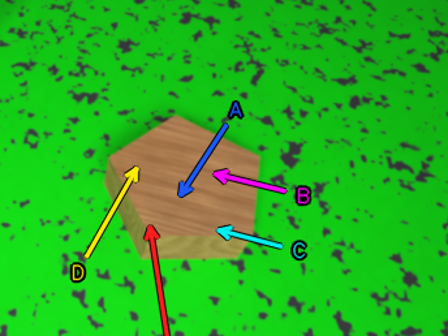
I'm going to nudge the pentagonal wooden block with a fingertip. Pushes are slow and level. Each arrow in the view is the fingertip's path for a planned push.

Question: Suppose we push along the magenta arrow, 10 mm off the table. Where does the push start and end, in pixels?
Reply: From [284, 191] to [215, 174]

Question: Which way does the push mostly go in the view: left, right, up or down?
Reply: left

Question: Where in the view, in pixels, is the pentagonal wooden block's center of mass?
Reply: [183, 190]

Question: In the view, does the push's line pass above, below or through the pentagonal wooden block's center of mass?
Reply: Above it

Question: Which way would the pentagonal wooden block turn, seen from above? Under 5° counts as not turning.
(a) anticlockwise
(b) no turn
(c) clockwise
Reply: a
